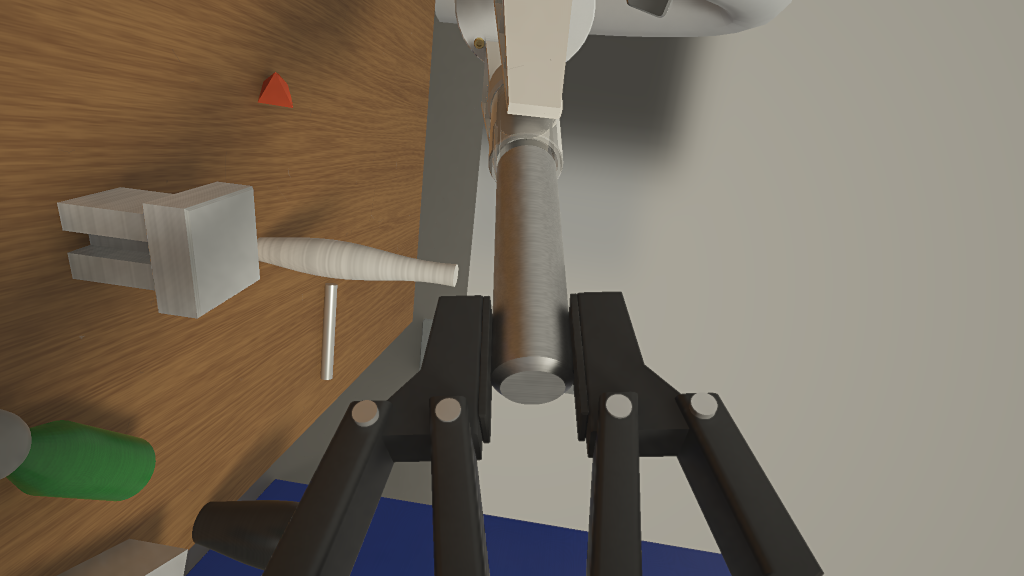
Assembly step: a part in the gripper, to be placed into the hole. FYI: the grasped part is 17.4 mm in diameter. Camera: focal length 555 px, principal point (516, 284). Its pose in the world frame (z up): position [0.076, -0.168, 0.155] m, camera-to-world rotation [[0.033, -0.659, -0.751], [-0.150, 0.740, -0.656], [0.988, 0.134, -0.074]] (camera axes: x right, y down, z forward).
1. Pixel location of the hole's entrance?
(525, 165)
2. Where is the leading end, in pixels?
(526, 166)
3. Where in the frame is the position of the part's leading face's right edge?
(549, 165)
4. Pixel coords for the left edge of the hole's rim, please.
(496, 165)
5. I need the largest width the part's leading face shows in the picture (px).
45 px
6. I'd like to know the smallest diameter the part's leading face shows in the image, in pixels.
37 px
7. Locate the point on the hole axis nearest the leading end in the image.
(525, 182)
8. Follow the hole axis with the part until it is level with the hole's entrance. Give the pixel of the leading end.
(526, 149)
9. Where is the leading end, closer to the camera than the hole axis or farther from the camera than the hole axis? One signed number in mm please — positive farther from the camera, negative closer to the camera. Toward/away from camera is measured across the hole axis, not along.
-5.8
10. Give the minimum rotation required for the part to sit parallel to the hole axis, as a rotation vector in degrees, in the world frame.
[0, 0, 0]
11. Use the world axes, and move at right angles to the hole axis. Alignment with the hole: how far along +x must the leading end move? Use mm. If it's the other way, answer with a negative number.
-5.8
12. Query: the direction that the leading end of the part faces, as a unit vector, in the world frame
[0.00, -0.99, -0.16]
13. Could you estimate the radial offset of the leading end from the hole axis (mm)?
5.8 mm
